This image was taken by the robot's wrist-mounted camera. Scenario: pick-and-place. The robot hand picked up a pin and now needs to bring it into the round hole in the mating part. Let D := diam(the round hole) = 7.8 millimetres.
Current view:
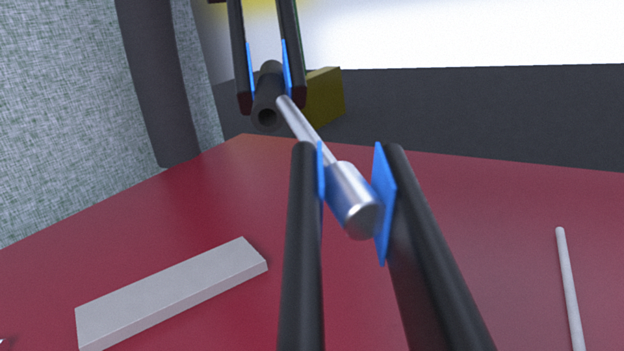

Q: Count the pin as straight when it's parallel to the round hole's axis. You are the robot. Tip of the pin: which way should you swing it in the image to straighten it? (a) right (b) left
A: a
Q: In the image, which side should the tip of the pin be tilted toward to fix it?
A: Right
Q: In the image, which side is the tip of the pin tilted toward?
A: Left
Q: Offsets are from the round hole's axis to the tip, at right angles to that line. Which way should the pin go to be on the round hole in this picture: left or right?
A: left
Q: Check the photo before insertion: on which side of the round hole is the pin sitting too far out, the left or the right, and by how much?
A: The right, 6 mm
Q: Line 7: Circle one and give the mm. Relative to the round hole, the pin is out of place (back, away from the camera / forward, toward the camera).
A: Forward, toward the camera, 8 mm
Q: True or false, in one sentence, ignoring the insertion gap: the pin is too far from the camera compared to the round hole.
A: False, it is not too far from the camera.
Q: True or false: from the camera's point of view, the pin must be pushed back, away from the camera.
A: True
